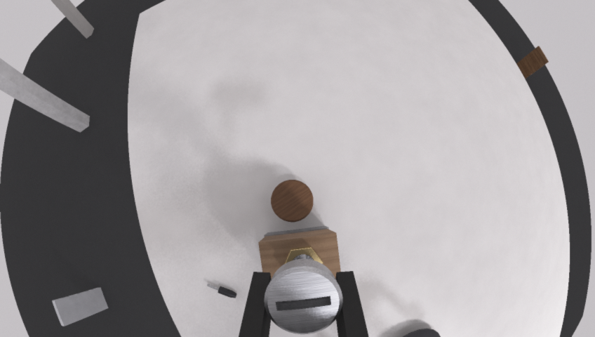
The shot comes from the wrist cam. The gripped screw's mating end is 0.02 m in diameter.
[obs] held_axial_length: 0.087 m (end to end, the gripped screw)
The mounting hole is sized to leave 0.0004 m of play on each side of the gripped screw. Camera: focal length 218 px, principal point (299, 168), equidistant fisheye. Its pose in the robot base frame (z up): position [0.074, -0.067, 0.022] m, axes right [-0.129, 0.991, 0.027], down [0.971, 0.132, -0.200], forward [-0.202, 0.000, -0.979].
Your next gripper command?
Tilt the gripped screw's rear end 2° to the right, pivoting on its tip. Shift the gripped screw 1.0 mm toward the bottom of the picture. Then push it straight in.
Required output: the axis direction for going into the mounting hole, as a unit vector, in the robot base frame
[0.00, 0.00, -1.00]
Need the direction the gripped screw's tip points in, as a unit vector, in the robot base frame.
[0.01, 0.04, -1.00]
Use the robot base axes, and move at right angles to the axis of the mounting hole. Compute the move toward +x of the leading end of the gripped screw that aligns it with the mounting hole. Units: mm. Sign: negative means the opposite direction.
1.0
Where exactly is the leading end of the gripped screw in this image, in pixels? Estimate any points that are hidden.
(303, 265)
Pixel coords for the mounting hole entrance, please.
(303, 265)
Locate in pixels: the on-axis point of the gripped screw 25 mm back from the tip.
(303, 272)
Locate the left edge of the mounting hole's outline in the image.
(291, 265)
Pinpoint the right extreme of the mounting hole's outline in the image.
(315, 265)
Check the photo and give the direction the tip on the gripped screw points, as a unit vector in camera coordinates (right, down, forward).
[0.02, 0.22, 0.98]
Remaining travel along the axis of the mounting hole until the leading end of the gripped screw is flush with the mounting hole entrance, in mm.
Can't tell exactly from nearly end-on: probably 0 to 7 mm. A look from the side would settle it.
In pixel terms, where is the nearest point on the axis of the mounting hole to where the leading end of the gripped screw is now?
(303, 266)
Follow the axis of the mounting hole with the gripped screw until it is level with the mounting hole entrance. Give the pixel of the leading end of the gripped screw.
(303, 264)
